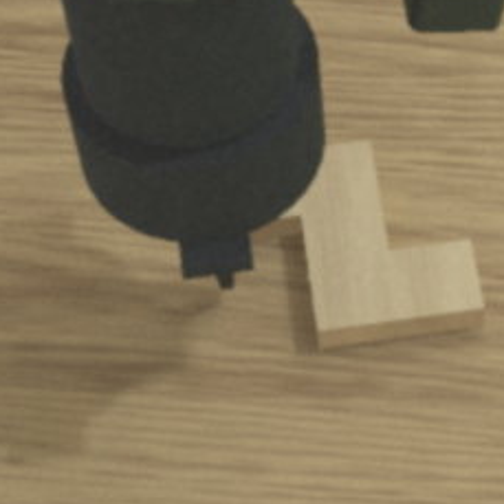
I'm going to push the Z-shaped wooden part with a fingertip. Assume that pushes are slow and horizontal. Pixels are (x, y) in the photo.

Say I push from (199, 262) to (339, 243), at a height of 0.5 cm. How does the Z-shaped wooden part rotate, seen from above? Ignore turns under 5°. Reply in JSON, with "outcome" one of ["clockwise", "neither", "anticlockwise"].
{"outcome": "neither"}
